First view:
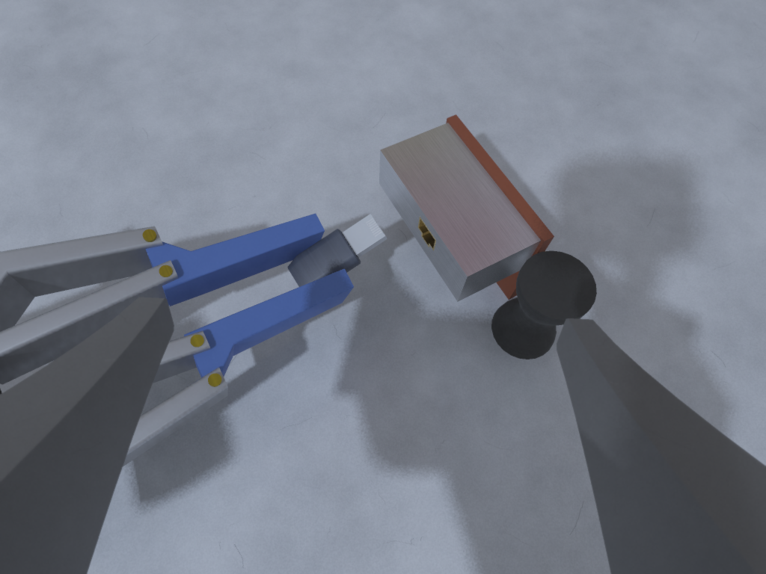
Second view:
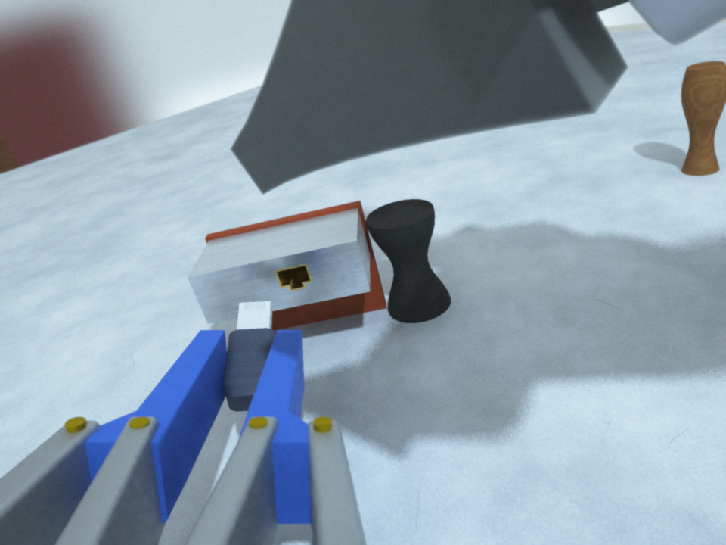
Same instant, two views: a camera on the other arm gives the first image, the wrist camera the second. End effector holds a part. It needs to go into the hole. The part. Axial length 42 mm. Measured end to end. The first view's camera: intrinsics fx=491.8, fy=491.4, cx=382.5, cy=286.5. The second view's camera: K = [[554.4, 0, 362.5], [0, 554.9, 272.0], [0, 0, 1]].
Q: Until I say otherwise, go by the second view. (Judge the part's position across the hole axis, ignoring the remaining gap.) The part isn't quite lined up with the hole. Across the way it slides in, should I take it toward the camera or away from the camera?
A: toward
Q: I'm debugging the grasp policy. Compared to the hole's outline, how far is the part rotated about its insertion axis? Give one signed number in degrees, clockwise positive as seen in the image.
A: 13.2°
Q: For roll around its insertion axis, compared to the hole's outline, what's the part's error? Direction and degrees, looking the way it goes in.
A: Clockwise 13.2°
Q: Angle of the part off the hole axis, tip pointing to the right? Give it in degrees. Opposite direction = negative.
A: -10.0
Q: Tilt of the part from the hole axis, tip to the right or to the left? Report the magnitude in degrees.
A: 10.0° left
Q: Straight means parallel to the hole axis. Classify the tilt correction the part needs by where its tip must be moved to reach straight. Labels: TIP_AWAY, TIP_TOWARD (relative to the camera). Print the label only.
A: TIP_AWAY
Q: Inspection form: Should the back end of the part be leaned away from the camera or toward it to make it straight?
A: The back end should be leaned 14.3° toward the camera.
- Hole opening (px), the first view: [426, 233]
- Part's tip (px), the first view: [379, 226]
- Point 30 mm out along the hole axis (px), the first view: [363, 262]
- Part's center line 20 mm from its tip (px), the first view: [340, 251]
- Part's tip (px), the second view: [256, 307]
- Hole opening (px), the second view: [293, 276]
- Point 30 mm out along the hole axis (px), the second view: [283, 316]
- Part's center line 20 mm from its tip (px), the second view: [253, 348]
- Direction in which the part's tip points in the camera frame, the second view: [-0.08, -0.70, 0.71]
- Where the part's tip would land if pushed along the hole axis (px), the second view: [262, 287]
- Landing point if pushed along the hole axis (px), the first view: [410, 212]
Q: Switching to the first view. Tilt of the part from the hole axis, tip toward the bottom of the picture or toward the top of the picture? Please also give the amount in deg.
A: 9.2° up
